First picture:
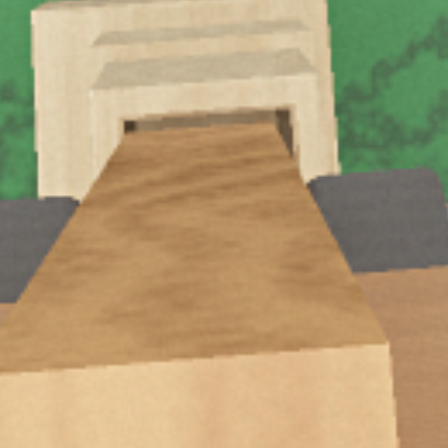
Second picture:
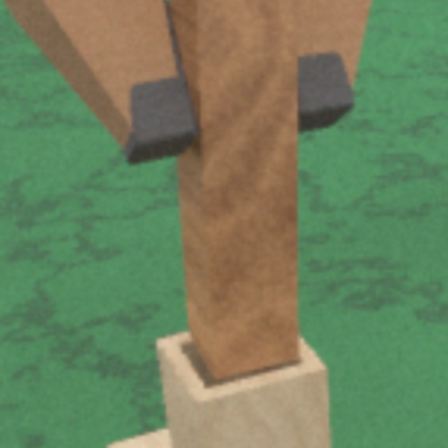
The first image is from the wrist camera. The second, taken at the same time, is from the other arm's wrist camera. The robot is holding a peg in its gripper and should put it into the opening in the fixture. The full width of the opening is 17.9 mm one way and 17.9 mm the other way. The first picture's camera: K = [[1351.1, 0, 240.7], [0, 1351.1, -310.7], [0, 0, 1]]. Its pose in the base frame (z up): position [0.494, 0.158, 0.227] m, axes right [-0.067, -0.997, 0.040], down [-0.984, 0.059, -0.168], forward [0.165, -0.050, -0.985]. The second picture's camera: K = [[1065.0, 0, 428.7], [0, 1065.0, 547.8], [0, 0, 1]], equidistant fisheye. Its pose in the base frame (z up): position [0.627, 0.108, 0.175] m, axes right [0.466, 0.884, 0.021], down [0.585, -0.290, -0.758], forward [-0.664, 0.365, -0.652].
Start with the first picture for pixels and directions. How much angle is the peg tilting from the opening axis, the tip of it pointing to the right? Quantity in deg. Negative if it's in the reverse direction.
1.0

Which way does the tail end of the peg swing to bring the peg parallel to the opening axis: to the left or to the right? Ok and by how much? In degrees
1.0° right

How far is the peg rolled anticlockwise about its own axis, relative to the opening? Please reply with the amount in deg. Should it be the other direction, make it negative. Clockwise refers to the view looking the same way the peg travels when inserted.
0.0

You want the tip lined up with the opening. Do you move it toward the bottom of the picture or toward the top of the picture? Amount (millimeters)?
0.1 mm up

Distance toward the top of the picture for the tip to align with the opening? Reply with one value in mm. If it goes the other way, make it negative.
0.1

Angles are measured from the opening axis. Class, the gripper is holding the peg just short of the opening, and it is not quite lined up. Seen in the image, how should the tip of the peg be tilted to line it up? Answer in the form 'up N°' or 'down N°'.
up 3.3°

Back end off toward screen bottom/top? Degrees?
Toward screen top, 3.3°

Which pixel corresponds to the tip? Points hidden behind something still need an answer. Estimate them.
(204, 205)

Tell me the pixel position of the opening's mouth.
(212, 203)

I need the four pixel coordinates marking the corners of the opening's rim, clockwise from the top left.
(123, 121), (291, 109), (303, 285), (132, 299)

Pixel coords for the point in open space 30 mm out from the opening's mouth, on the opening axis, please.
(219, 277)

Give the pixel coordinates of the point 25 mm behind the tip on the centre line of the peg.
(203, 247)

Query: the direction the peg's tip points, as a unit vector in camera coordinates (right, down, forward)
[-0.02, 0.22, 0.97]

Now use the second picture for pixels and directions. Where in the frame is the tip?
(243, 347)

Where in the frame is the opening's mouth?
(238, 351)

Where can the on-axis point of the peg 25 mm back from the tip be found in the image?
(237, 224)

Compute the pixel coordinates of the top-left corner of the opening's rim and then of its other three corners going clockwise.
(178, 342), (267, 320), (302, 362), (207, 387)

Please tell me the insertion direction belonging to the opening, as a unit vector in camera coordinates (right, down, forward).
[-0.02, 0.76, 0.65]

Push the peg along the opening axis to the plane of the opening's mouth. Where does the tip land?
(243, 350)

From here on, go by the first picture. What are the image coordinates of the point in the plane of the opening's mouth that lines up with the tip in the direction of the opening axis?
(204, 204)

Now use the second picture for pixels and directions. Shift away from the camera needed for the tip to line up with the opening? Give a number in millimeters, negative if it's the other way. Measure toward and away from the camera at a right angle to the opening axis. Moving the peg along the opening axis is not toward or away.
-0.3

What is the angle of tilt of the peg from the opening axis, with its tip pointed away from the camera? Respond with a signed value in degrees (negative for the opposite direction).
3.0

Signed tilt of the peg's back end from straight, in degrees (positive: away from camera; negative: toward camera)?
-3.0°
